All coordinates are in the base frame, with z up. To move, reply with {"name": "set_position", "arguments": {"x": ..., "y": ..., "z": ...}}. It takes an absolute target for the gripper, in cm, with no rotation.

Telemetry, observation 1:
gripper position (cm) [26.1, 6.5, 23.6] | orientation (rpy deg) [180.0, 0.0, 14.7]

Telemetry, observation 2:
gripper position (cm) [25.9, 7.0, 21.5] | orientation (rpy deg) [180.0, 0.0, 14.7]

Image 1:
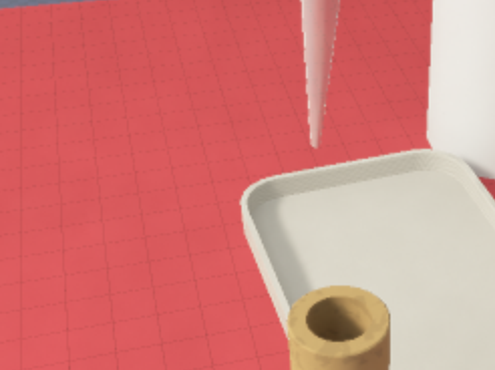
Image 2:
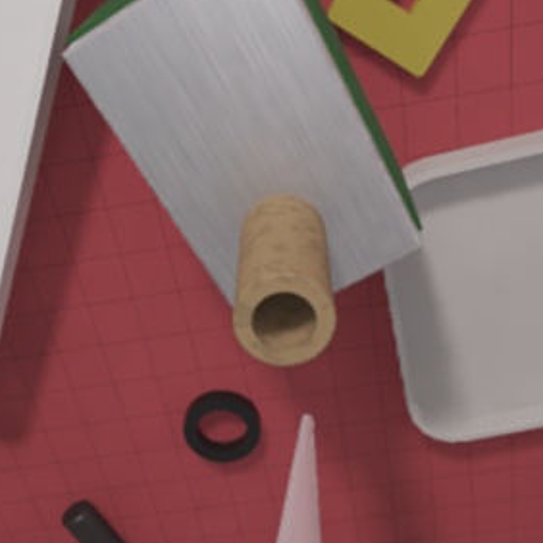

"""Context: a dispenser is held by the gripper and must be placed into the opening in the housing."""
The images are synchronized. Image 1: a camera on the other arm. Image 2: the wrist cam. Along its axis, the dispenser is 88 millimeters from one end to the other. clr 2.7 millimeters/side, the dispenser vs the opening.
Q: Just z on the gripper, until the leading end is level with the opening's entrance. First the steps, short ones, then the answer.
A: Now at [25.9, 7.0, 21.5]
Move by [0.0, 0.0, -4.0]
x: 25.9 + 0.0 = 25.9
y: 7.0 + 0.0 = 7.0
z: 21.5 - 4.0 = 17.5
Answer: {"name": "set_position", "arguments": {"x": 25.9, "y": 7.0, "z": 17.5}}
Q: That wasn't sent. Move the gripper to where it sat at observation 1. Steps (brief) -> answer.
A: Now at [25.9, 7.0, 21.5]
Move by [0.2, -0.5, 2.1]
x: 25.9 + 0.2 = 26.1
y: 7.0 - 0.5 = 6.5
z: 21.5 + 2.1 = 23.6
Answer: {"name": "set_position", "arguments": {"x": 26.1, "y": 6.5, "z": 23.6}}
